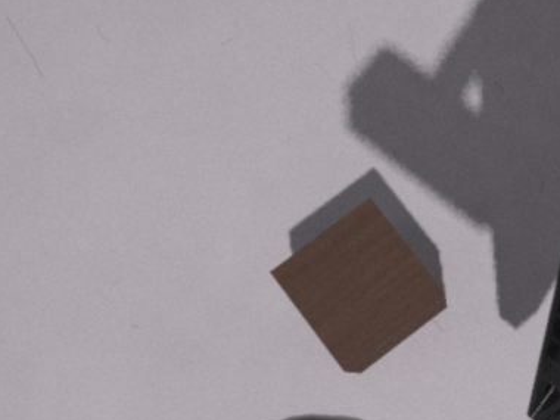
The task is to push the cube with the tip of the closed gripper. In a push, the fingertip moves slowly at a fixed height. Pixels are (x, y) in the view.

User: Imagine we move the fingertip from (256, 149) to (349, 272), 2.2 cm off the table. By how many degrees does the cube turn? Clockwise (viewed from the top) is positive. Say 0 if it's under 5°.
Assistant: 0
